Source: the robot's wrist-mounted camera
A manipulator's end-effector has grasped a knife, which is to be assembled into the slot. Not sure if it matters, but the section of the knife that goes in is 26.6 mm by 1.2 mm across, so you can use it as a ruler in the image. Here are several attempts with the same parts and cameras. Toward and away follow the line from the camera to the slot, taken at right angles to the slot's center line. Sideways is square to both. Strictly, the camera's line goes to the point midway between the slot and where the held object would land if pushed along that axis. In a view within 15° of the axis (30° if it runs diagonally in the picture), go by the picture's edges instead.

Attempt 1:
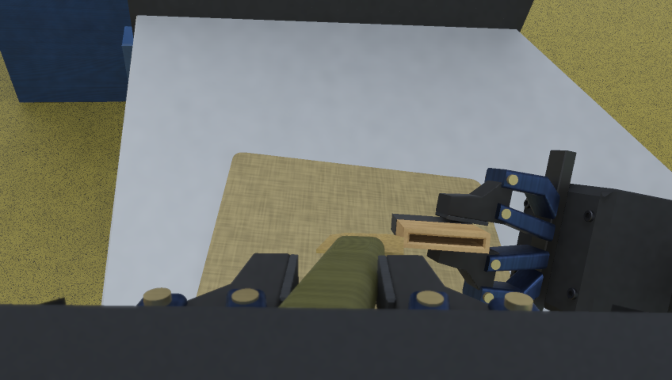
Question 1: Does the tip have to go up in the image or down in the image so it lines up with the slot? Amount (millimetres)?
down, 2.8 mm

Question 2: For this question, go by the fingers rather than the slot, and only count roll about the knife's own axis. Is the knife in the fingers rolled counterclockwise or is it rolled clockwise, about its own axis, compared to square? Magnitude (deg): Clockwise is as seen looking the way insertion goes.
clockwise, 0.1°

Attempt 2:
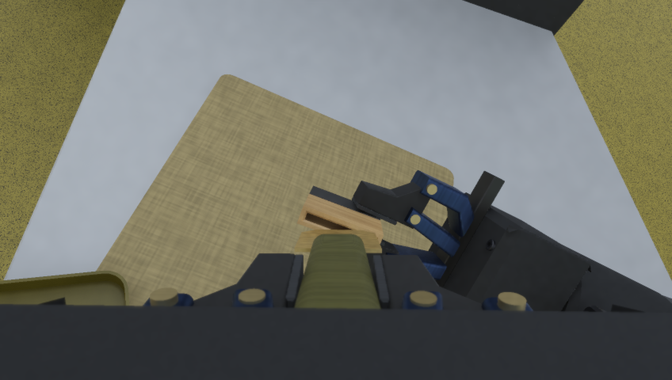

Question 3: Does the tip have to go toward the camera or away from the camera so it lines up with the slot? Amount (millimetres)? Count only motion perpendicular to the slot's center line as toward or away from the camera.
away, 0.4 mm

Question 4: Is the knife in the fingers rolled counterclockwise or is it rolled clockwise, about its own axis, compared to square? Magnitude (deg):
0.0°

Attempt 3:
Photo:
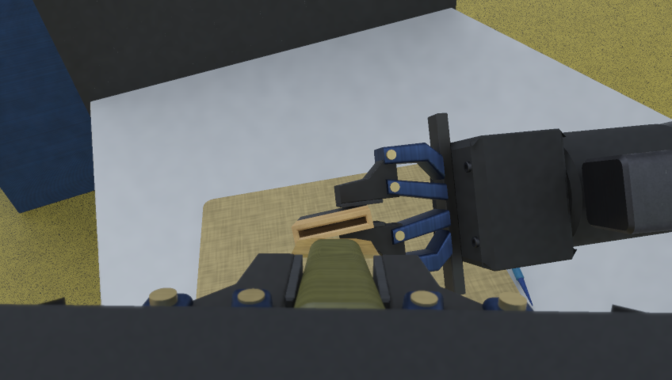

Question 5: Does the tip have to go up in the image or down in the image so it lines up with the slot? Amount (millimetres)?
up, 2.9 mm

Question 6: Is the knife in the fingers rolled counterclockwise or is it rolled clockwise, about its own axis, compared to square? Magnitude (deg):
0.0°

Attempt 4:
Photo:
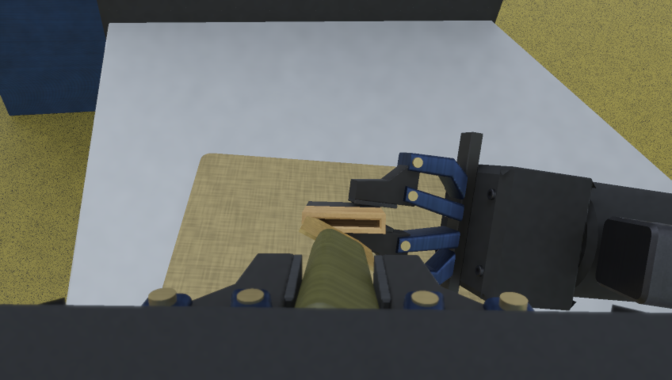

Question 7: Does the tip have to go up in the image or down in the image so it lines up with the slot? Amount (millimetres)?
up, 1.9 mm

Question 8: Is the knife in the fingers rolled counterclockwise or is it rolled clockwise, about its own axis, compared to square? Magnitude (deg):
clockwise, 27.7°

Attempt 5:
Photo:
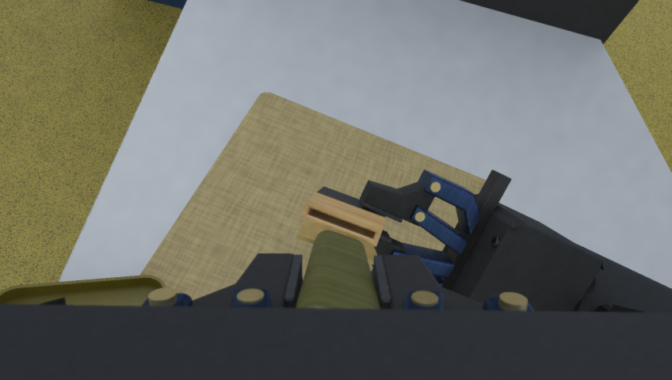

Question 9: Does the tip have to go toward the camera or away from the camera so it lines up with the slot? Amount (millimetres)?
away, 0.3 mm

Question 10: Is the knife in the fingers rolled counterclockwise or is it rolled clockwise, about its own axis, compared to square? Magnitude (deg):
clockwise, 18.4°

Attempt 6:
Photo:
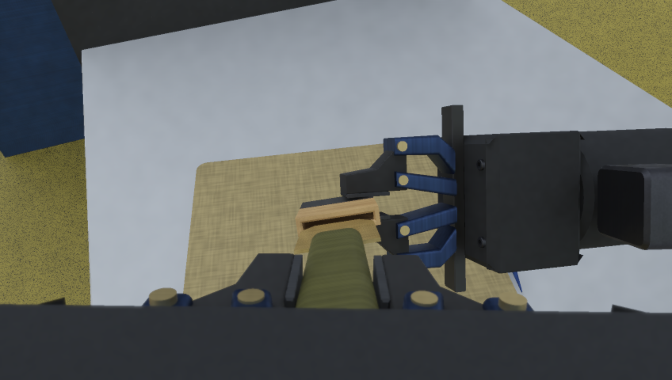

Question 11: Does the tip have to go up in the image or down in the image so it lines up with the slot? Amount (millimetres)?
down, 0.6 mm

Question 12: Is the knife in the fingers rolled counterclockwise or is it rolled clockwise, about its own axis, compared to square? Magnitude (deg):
counterclockwise, 9.4°
